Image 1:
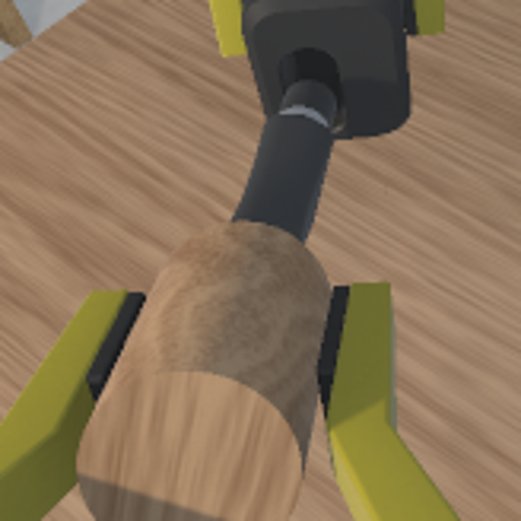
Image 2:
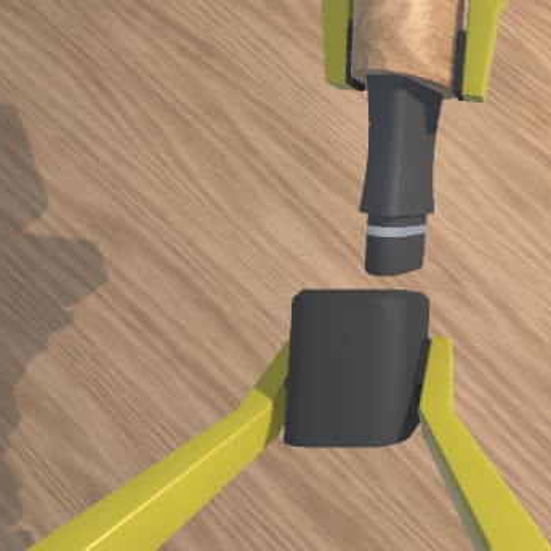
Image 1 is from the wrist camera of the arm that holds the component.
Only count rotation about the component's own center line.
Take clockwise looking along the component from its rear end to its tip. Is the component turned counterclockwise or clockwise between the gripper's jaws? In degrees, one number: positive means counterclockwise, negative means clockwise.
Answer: -18
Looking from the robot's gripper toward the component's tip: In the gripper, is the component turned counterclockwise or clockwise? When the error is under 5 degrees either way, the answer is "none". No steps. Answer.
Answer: clockwise
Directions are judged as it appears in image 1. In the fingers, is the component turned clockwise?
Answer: yes
